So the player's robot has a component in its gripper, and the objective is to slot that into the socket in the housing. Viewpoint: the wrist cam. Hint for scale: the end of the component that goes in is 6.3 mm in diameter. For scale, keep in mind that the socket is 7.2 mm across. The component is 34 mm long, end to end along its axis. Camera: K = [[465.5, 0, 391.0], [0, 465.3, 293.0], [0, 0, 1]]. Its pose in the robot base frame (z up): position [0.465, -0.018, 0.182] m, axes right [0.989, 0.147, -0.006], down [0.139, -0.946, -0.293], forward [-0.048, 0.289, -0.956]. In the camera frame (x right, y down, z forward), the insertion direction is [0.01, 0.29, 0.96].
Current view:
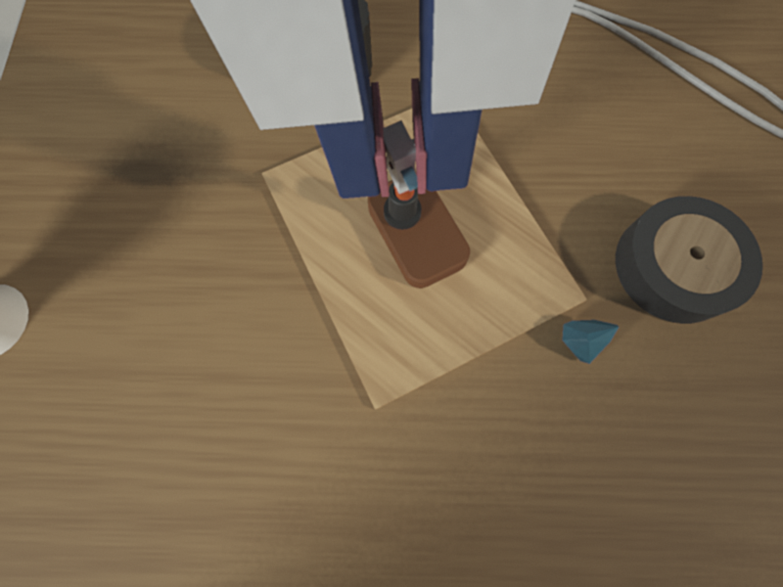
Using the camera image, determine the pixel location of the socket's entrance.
[403, 191]
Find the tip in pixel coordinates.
[404, 192]
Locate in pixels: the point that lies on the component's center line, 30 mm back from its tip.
[398, 147]
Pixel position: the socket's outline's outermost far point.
[403, 182]
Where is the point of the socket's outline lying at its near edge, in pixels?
[402, 199]
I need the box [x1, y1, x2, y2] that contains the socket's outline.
[393, 182, 412, 199]
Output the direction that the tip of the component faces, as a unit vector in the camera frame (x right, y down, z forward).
[0.08, 0.21, 0.97]
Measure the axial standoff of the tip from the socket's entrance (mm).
8.7 mm
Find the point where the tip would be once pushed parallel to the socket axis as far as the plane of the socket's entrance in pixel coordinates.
[404, 204]
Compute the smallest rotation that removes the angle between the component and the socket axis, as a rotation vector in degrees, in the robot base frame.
[-5, 4, 0]
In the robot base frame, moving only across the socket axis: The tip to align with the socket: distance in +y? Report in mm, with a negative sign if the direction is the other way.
+5.2
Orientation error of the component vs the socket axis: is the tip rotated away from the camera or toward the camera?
Away
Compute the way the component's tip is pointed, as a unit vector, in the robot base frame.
[0.07, 0.09, -0.99]
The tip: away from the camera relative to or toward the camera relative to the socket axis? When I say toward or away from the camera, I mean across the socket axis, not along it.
Toward
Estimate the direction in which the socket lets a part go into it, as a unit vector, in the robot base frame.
[0.00, 0.00, -1.00]
